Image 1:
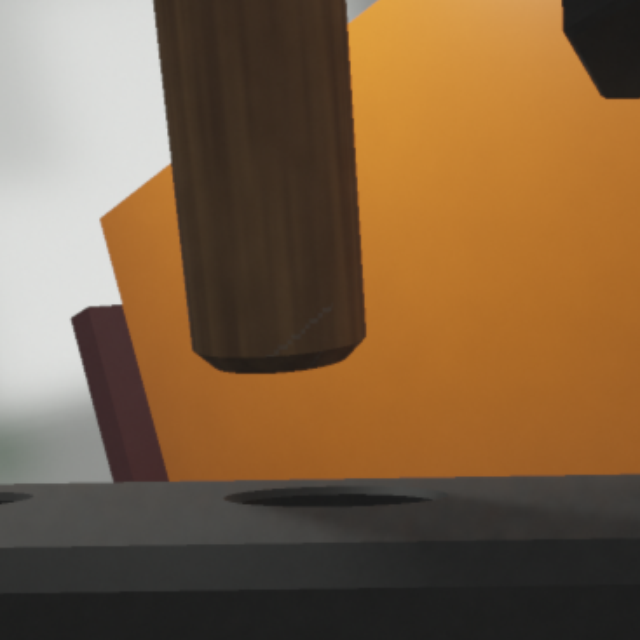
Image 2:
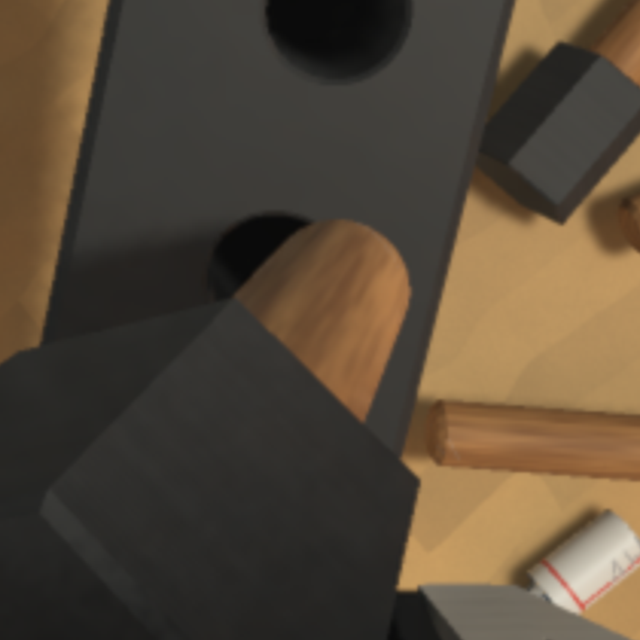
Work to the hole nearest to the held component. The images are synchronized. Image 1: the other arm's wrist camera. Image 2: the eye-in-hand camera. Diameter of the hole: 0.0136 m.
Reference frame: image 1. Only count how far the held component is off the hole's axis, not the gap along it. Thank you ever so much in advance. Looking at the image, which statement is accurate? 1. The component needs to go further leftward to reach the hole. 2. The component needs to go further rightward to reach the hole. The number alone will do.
2
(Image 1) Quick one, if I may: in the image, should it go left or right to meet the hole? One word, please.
right
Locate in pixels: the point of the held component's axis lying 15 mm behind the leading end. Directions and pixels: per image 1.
(262, 144)
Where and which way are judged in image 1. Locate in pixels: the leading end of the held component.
(281, 360)
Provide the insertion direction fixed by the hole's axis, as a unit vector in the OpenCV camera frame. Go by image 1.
[0.02, 1.00, -0.04]
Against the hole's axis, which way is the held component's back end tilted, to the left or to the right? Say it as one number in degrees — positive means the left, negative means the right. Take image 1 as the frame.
4
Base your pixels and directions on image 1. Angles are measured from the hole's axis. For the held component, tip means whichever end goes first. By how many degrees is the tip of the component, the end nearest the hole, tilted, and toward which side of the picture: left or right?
4° to the right
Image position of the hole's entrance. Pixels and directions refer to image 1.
(335, 495)
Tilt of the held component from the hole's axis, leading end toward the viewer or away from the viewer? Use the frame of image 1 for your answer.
Away
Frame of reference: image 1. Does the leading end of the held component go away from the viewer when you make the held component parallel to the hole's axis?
No
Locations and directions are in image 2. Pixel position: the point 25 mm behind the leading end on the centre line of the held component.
(298, 349)
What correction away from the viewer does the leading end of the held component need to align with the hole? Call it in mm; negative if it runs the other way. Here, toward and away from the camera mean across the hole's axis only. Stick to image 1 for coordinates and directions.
-4.9
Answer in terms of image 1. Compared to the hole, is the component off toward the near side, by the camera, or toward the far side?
Toward the far side, 4.9 mm.
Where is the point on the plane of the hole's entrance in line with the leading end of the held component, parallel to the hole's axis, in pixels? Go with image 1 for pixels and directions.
(283, 490)
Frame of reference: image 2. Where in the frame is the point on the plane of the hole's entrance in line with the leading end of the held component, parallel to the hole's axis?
(329, 254)
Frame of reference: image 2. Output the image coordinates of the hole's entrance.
(274, 281)
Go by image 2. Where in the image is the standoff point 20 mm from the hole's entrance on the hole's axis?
(293, 353)
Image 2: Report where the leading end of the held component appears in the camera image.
(341, 284)
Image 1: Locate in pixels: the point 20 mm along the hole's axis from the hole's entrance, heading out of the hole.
(331, 196)
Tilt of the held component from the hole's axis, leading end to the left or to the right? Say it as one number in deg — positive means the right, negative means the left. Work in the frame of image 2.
12
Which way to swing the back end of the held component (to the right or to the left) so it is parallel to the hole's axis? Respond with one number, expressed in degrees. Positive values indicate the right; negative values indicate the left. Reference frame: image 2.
12
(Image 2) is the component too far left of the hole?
no
